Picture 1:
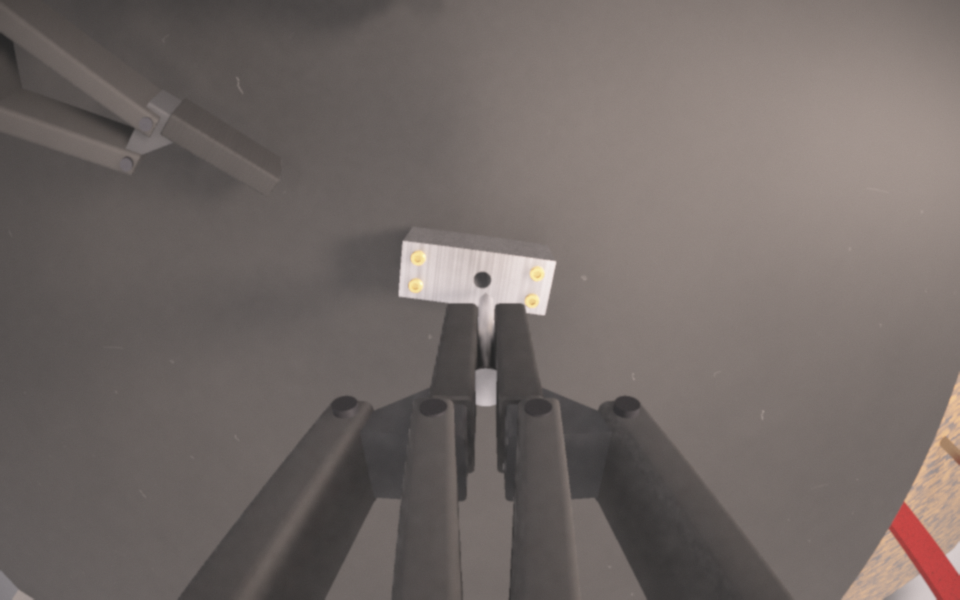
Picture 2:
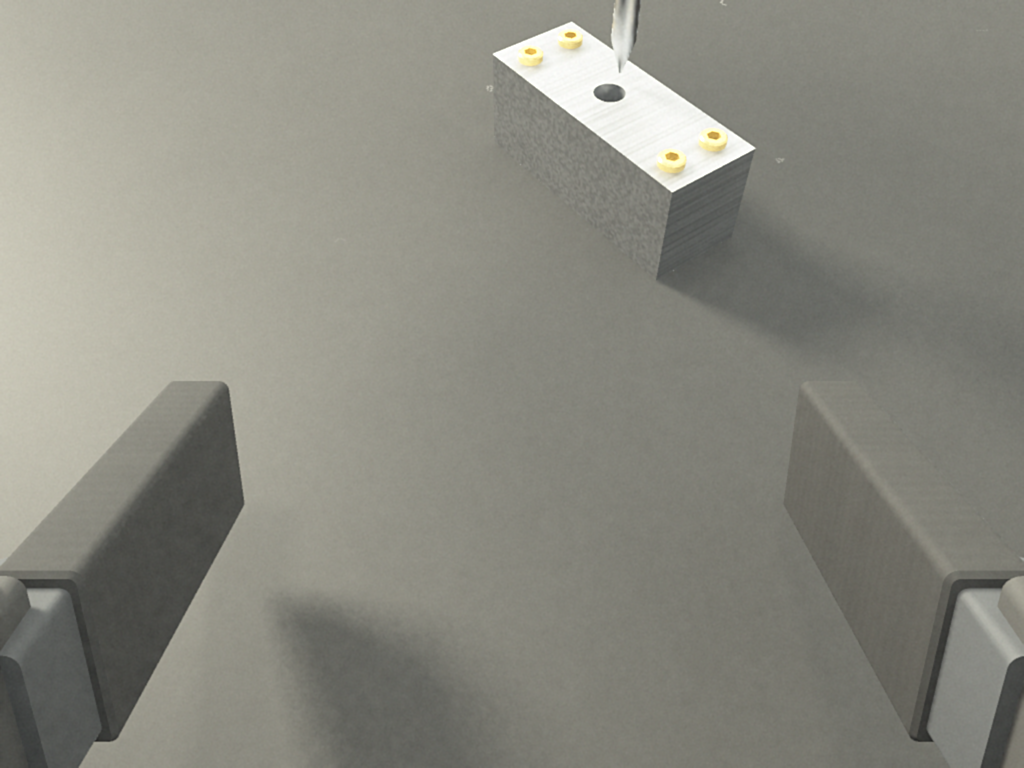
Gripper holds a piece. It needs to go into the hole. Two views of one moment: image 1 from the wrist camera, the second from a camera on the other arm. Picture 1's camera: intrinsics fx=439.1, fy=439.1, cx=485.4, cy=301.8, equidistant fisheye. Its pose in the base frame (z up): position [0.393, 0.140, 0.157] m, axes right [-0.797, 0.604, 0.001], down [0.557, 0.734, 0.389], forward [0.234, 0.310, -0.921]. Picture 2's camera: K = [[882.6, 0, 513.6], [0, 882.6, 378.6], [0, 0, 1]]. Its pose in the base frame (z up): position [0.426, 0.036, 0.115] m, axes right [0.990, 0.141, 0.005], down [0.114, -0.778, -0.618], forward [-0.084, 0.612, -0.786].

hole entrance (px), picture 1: (482,280)
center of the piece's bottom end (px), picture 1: (485,293)
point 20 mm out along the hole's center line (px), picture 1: (481,303)
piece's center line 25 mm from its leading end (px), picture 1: (485,326)
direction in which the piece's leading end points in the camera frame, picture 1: [0.00, -0.39, 0.92]
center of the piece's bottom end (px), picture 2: (620,72)
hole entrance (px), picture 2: (609,92)
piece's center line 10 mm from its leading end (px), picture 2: (625,21)
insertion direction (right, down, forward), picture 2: [0.00, 0.62, 0.79]
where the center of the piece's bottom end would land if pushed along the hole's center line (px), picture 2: (619,81)
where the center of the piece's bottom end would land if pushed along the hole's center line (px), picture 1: (485,291)

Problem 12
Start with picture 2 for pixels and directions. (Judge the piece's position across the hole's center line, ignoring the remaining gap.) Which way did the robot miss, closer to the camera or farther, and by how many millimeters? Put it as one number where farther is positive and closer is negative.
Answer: +4 mm

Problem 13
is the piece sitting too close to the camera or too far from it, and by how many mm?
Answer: too far from the camera, 4 mm

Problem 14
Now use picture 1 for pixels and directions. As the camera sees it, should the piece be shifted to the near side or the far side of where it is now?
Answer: the near side

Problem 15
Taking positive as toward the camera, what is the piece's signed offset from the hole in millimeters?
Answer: -4 mm

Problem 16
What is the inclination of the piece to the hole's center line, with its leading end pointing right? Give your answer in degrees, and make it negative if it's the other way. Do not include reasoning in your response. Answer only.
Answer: 0

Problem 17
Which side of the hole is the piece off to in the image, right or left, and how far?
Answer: Right, 1 mm

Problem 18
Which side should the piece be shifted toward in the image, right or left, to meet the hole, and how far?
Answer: Left, 1 mm
